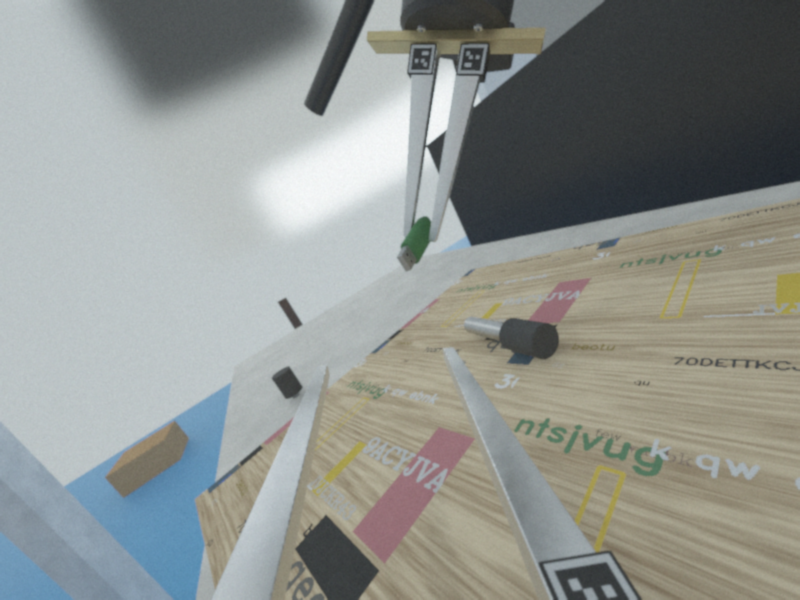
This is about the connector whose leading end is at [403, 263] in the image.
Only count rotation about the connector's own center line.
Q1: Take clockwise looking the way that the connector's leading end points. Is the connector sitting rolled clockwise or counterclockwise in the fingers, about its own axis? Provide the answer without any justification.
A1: clockwise
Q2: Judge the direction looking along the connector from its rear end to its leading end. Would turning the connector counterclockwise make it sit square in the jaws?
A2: yes
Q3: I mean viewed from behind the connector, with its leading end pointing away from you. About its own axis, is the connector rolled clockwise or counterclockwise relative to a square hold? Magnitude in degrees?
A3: clockwise, 32 deg
